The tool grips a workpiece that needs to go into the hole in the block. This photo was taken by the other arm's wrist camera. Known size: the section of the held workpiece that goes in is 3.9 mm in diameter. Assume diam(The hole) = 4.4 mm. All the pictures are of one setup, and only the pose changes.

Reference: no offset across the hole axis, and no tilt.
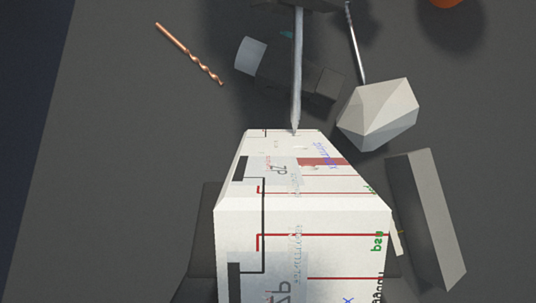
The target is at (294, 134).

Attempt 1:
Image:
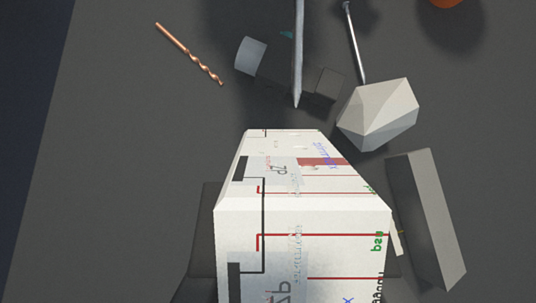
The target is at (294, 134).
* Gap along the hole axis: 11 mm

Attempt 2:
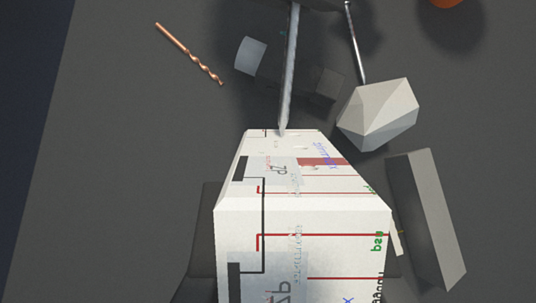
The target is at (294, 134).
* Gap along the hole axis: 1 mm

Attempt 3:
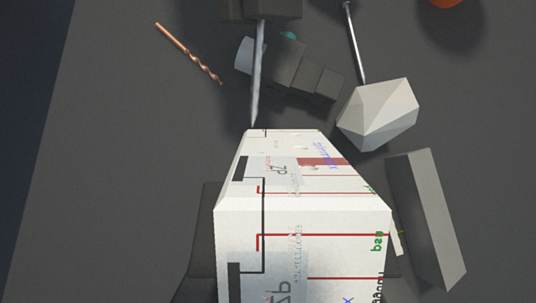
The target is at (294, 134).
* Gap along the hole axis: 0 mm

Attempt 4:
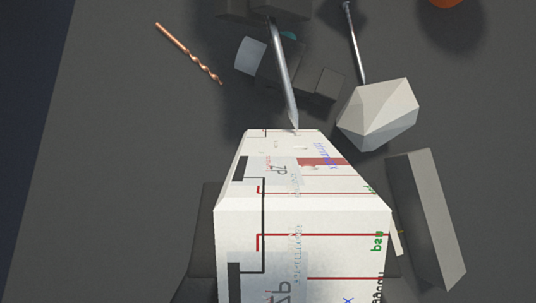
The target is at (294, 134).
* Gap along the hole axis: 2 mm

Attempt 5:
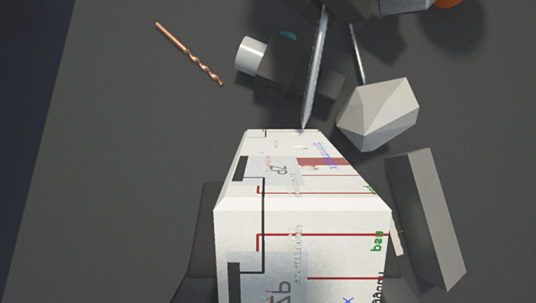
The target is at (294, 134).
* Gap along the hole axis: 3 mm

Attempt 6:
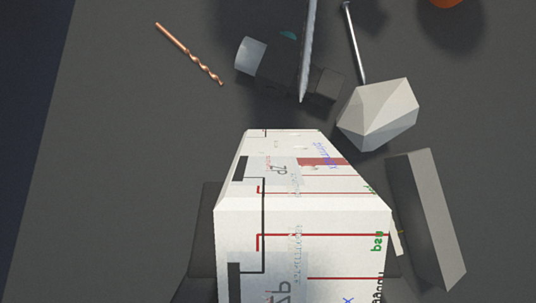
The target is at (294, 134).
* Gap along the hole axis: 12 mm

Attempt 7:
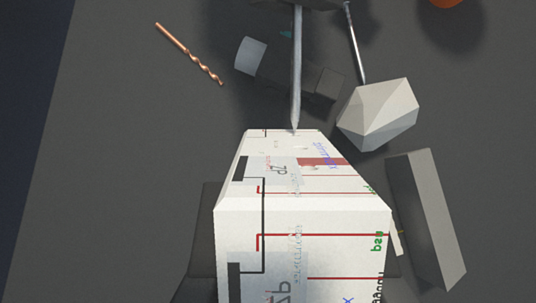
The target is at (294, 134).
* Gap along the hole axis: 1 mm
